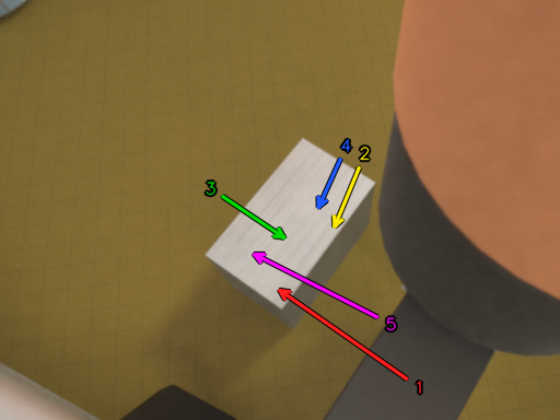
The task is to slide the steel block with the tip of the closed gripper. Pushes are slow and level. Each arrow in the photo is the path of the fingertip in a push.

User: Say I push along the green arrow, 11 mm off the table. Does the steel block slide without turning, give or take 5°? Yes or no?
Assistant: Yes
